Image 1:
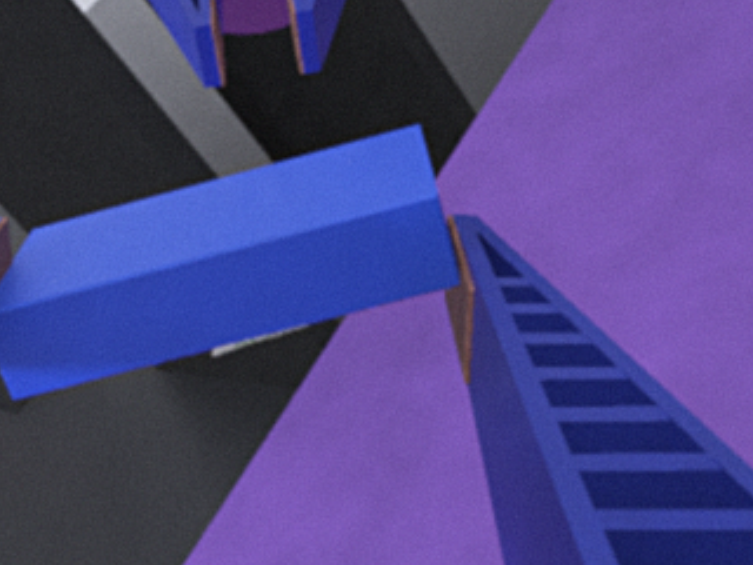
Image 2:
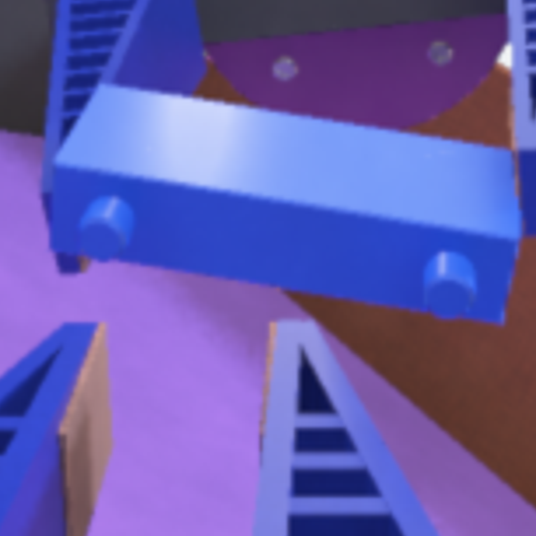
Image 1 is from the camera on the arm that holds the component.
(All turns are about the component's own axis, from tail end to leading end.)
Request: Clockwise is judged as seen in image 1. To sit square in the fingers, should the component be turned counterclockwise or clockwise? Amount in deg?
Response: clockwise, 15.7°
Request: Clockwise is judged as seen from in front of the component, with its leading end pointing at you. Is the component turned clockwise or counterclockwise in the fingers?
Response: clockwise
